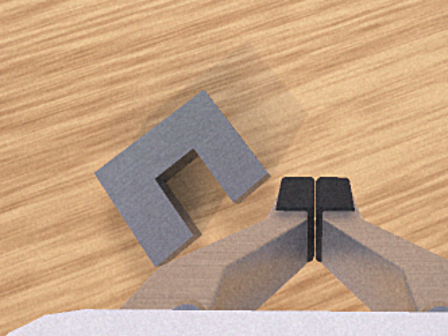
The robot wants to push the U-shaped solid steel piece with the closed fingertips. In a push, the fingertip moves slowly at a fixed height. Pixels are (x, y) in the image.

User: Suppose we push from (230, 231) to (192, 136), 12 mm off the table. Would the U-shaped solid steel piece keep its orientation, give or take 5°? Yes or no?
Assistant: No

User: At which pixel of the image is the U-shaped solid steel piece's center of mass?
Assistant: (182, 170)

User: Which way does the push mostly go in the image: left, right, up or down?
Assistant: up
